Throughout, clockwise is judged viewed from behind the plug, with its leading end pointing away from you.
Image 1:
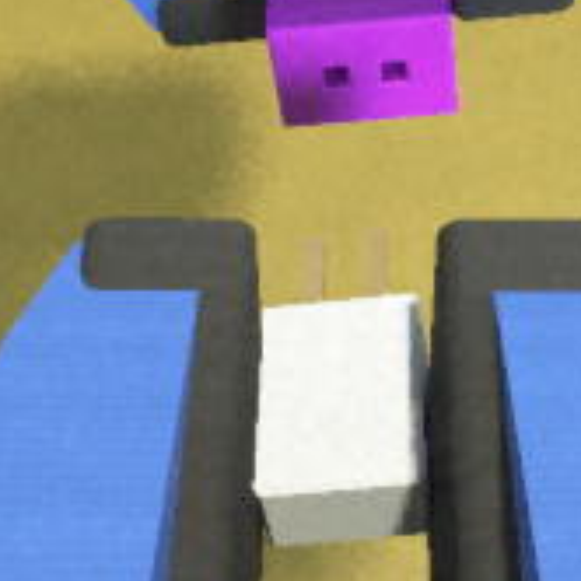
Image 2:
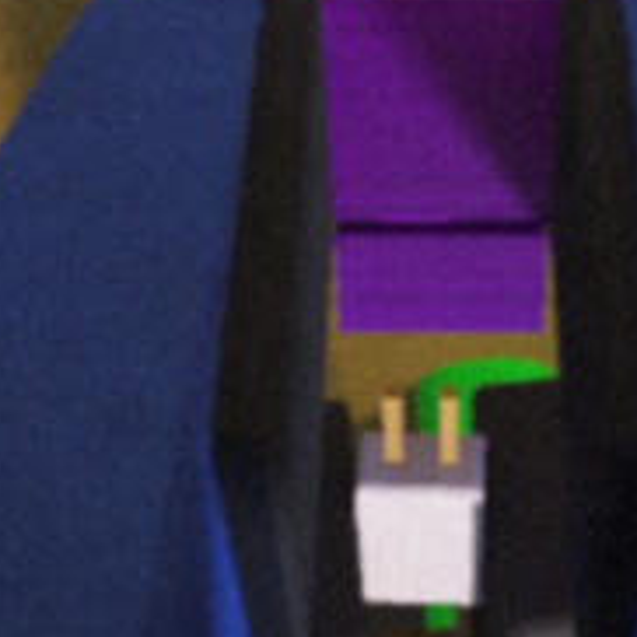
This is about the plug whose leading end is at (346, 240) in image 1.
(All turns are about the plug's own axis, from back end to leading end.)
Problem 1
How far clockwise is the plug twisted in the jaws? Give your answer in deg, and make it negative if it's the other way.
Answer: -8

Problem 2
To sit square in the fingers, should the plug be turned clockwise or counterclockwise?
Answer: clockwise

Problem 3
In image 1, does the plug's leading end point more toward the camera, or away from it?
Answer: away
